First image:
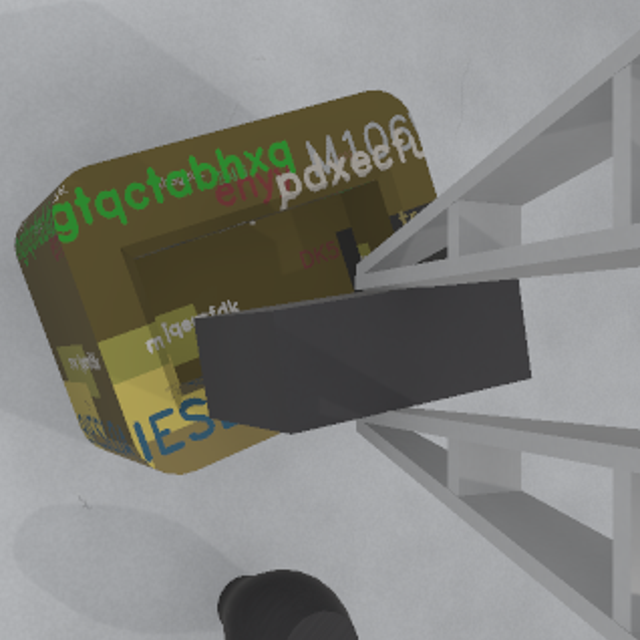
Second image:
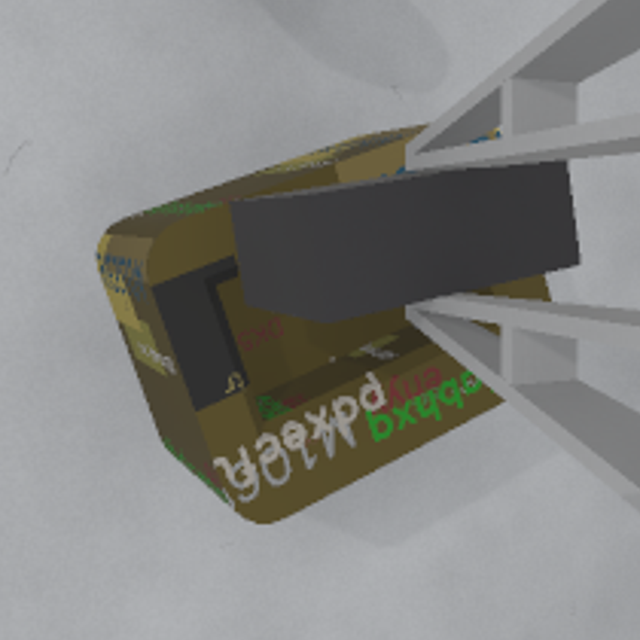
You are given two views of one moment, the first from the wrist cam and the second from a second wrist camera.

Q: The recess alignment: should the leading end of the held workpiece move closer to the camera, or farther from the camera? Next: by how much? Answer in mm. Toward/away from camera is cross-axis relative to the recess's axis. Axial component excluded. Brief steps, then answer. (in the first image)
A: The first image: leading end at (312, 347), recess at (290, 280)
The second image: leading end at (353, 231), recess at (373, 300)
Let g be the gap along the axis, d the offset away from the first image's camera, and s the offset downward in the first image
s ≈ 11.5 mm
In the first image it looks 1.3 mm out along the axis: 0.43 g + 0.9 d - 0.08 s = 1.3
In the second image it looks -5.0 mm out along the axis: 0.46 g - 0.84 d - 0.28 s = -5.0
Solving: g = 0.3 mm, d = 2.3 mm
=> 2.3 mm closer

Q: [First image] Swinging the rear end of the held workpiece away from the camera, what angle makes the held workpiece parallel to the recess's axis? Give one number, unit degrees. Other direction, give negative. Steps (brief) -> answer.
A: If it were straight, the held workpiece would be seen about 26° from end-on
It's seen about 27° from end-on
Its rear end leans 27 - 26 = 1° farther from the camera, so its leading end points closer to the camera
=> -1

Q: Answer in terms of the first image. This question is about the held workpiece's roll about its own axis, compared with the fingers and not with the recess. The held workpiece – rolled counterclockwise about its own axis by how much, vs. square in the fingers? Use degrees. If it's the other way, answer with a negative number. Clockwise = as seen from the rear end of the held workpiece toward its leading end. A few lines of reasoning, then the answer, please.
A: Across its leading end, its midline runs from (305, 300) to (319, 394)
Square in the fingers, that would run from (312, 300) to (312, 395)
So it's rolled about 10° counterclockwise
=> 10

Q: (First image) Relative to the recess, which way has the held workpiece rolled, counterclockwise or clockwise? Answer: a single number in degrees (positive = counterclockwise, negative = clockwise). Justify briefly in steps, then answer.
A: Across its leading end, its midline runs from (305, 300) to (319, 394)
Matched to the recess, that would run from (297, 302) to (326, 392)
So it's rolled about 10° clockwise
=> -10
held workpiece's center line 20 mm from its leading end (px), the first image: (372, 347)
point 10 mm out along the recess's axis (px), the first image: (317, 275)
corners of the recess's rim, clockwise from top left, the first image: (136, 256), (383, 177), (421, 301), (186, 396)
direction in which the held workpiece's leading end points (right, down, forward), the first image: [-0.45, 0.00, 0.89]
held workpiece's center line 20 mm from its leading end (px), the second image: (414, 232)
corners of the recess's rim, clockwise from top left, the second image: (219, 286), (468, 186), (504, 311), (268, 425)
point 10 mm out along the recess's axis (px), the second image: (402, 305)
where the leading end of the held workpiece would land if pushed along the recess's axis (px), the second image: (352, 231)
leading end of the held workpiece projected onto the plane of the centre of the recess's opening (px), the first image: (311, 347)

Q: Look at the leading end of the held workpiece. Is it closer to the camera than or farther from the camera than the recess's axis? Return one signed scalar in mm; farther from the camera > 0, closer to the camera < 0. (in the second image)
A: -5.0
